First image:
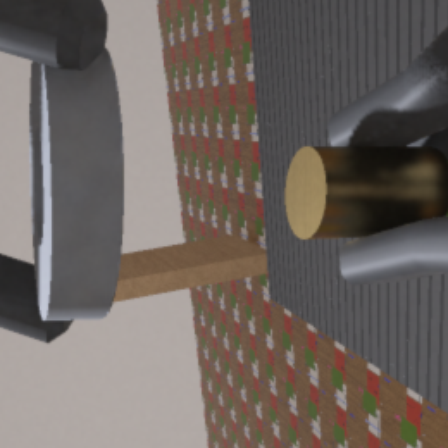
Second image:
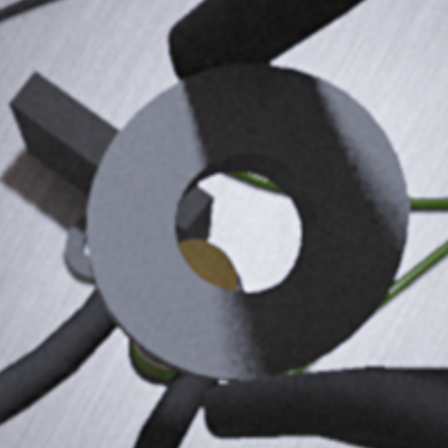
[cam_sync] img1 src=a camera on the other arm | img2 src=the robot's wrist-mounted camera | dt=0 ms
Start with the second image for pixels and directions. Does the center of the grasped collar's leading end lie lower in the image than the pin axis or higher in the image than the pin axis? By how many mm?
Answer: Higher, 1 mm

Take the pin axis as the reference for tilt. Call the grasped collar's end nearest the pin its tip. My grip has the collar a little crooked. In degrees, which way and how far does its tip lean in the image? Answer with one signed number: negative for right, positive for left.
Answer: 2°

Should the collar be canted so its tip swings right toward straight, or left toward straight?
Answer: Right
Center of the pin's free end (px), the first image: (304, 193)
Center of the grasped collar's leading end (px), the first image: (99, 187)
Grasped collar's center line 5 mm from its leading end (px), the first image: (62, 186)
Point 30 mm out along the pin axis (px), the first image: (100, 196)
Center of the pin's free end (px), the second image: (194, 281)
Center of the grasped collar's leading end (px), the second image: (233, 236)
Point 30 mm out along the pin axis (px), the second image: (212, 241)
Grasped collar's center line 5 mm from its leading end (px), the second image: (240, 228)
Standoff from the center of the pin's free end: 30 mm
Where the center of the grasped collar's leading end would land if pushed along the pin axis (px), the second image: (211, 277)
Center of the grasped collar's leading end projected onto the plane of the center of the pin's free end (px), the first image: (297, 185)

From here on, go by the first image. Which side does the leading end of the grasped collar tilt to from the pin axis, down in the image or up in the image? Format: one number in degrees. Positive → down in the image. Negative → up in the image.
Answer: 2

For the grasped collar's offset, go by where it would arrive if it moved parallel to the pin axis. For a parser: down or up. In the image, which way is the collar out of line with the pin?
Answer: up
